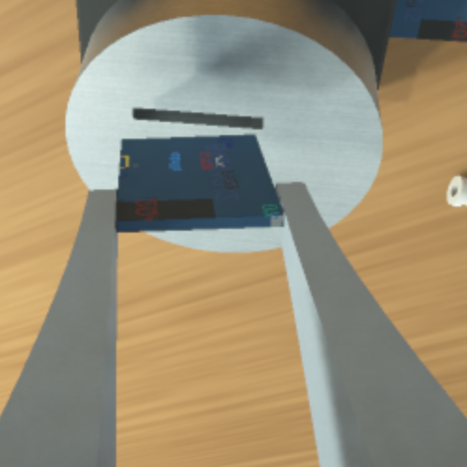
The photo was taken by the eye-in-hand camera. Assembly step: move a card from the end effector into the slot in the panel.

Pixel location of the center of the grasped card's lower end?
[188, 141]
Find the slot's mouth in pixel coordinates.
[197, 118]
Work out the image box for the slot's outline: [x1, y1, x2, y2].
[132, 107, 263, 129]
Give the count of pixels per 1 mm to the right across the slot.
5.3
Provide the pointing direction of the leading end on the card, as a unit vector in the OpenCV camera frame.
[0.01, -0.32, 0.95]
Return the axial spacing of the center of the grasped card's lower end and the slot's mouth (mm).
9.3 mm
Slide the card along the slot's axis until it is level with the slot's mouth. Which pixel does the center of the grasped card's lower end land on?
[193, 109]
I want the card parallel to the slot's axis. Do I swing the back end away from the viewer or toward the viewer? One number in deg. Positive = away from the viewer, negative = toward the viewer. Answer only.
+21
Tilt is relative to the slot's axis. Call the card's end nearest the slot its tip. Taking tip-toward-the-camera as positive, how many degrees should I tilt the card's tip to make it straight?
21 degrees
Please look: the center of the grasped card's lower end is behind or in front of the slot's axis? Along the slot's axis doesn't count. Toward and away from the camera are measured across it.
In front
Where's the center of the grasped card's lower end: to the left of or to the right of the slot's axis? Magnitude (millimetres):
Left, 1.0 mm
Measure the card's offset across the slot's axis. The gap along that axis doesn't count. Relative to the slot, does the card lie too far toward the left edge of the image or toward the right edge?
It lies too far toward the left edge.
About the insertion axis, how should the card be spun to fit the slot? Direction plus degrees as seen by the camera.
CW 3°
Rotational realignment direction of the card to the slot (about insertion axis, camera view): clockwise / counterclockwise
clockwise
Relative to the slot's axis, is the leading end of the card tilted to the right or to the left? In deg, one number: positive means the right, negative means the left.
-6
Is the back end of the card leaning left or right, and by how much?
Right, 6°
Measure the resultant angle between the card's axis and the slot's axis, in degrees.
22 degrees
